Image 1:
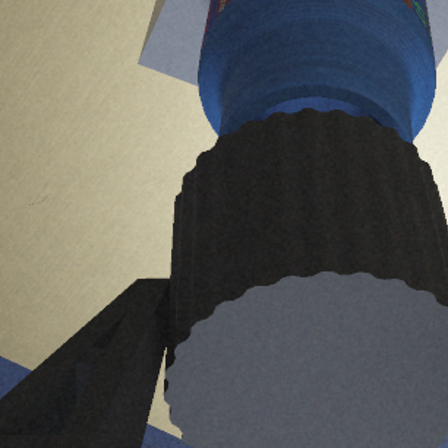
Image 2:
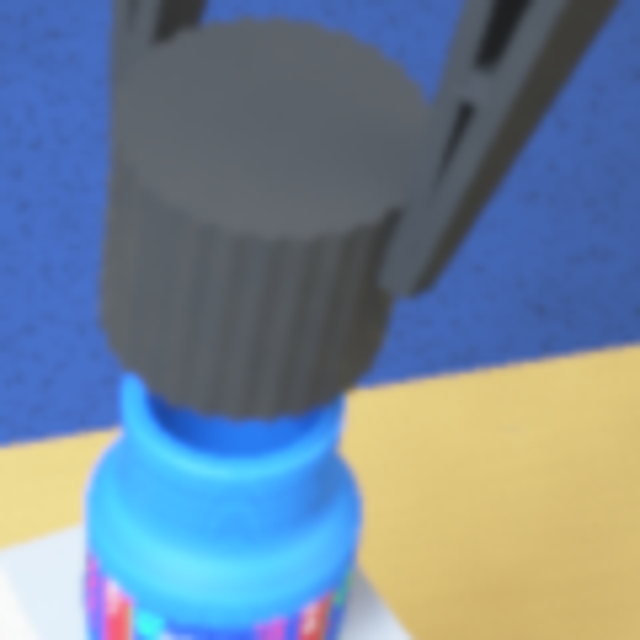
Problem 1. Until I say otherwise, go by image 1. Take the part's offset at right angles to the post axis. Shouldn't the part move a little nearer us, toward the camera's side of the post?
No

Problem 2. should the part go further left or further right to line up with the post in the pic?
further right

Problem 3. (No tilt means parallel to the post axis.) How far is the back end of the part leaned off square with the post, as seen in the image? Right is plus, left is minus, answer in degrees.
5°

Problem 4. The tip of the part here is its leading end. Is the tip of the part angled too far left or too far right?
Too far left

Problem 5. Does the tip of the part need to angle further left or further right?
Further right
